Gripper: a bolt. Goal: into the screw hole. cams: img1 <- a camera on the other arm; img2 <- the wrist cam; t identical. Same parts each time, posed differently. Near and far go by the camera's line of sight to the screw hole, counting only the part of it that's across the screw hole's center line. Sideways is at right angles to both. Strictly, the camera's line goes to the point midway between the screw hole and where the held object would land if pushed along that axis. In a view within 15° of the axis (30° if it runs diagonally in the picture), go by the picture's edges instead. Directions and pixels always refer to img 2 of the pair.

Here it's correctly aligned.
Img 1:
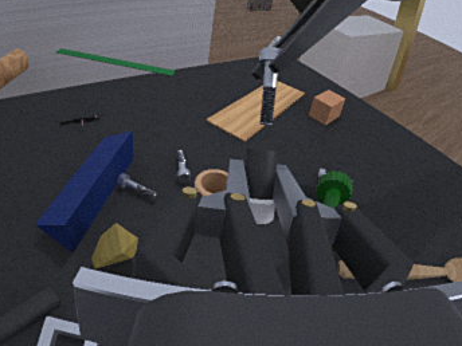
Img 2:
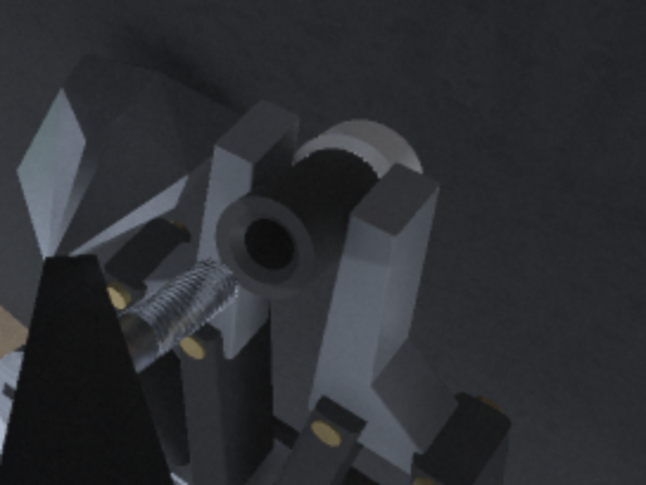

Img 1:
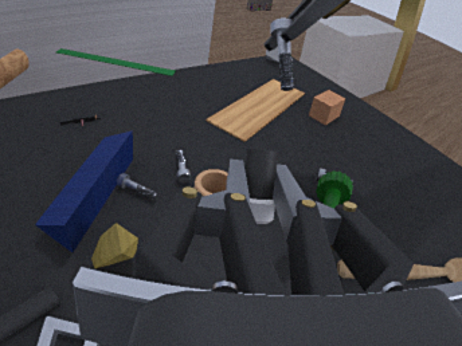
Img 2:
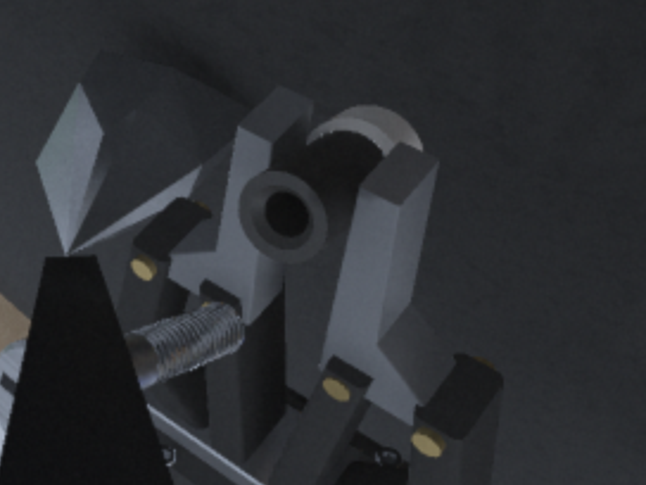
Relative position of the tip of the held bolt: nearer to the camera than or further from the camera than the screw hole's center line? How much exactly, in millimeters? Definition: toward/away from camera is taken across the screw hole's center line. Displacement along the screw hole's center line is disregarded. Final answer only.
3.6 mm nearer

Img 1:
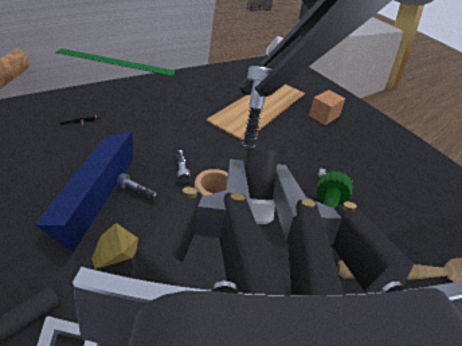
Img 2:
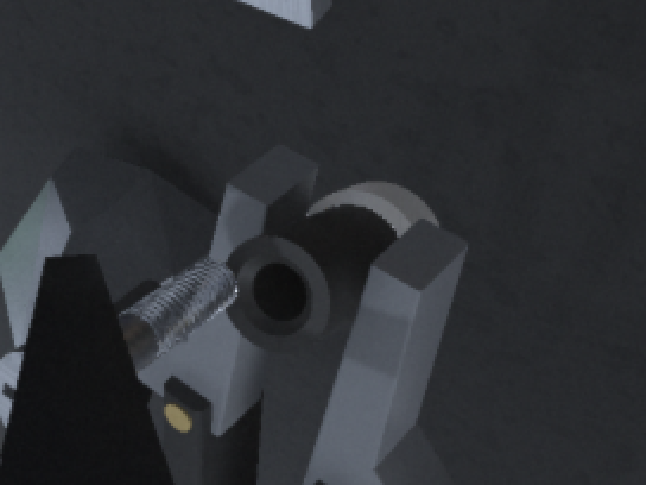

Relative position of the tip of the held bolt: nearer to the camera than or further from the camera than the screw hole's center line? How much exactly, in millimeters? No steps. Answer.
5.4 mm further

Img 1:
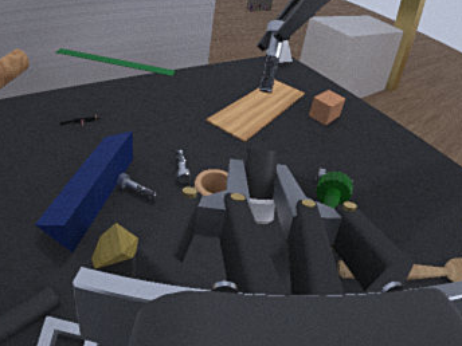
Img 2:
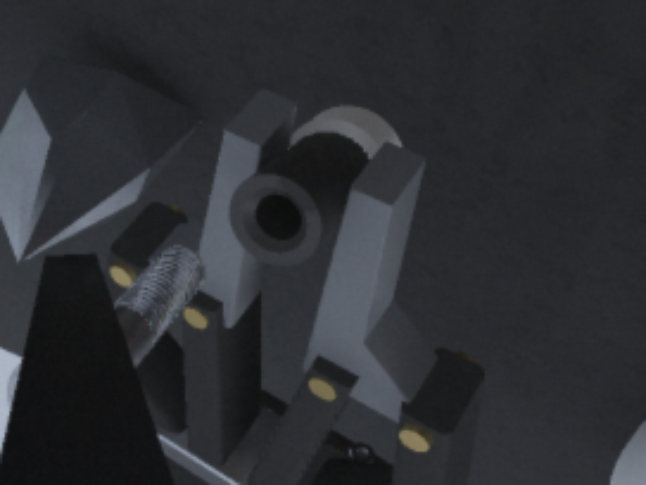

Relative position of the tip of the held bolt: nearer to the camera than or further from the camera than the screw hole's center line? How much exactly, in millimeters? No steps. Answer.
2.6 mm nearer

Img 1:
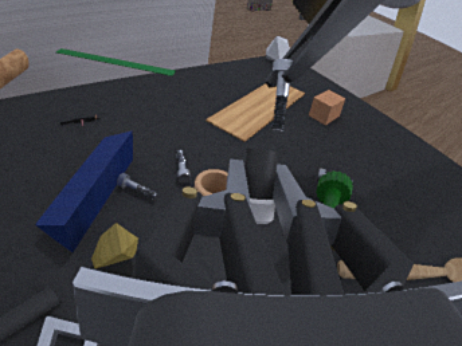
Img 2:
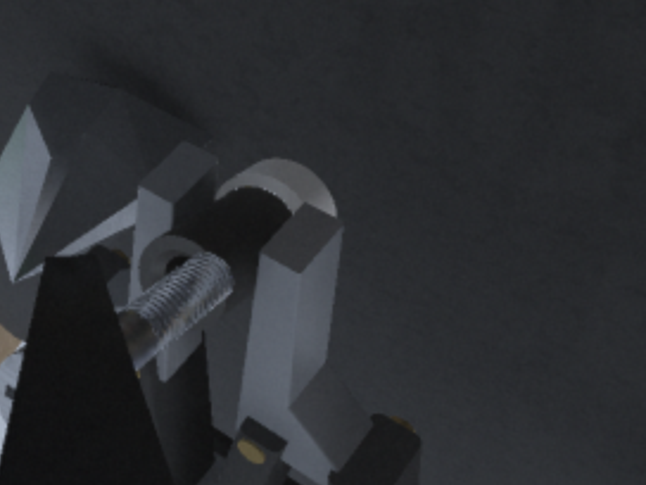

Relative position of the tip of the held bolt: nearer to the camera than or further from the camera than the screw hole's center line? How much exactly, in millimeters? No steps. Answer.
12.9 mm nearer

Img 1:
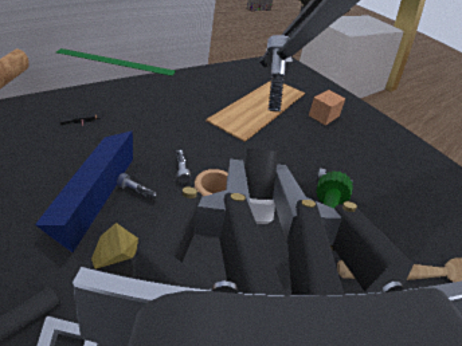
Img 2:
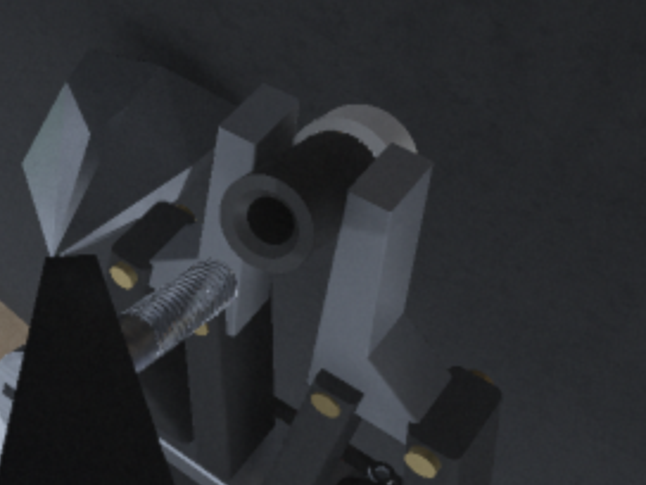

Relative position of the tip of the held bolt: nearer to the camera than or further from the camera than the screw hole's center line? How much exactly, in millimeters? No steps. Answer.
2.3 mm nearer
